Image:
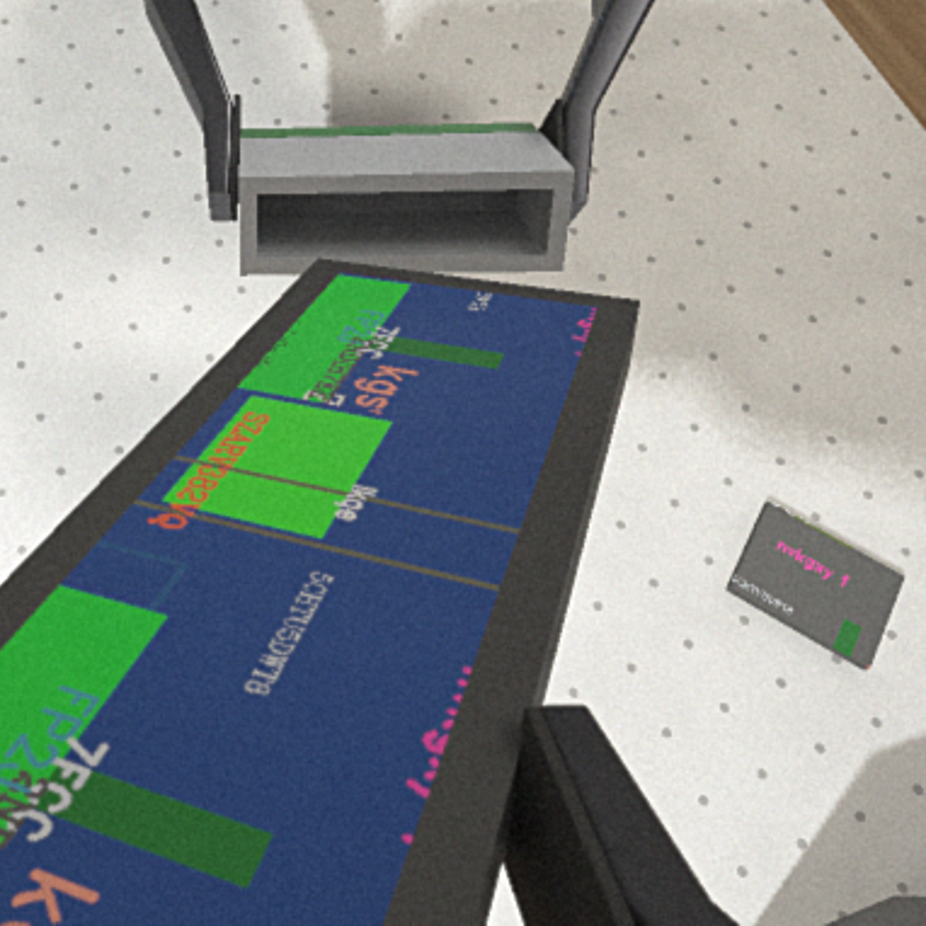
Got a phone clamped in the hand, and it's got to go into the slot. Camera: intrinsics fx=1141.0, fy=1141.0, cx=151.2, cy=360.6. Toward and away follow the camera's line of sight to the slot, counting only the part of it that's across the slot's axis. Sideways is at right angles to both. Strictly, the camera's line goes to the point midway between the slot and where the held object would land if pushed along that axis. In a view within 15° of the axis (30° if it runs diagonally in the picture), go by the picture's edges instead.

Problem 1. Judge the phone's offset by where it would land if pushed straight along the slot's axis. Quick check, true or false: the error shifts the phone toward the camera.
False
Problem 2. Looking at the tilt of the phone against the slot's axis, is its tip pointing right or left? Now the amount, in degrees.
right, 20°
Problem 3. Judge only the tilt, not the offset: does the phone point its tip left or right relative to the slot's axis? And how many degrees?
right, 20°
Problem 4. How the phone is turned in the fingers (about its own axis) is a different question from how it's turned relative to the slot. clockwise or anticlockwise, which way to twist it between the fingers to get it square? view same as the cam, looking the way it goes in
clockwise
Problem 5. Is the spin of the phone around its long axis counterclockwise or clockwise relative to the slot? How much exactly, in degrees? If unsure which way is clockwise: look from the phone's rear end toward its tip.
0°
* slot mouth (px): (402, 224)
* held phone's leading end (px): (467, 309)
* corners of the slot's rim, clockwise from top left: (257, 194), (554, 188), (546, 255), (257, 259)
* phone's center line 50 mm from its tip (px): (376, 461)
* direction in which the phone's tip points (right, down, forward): [0.44, -0.40, 0.80]
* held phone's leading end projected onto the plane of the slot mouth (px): (442, 254)
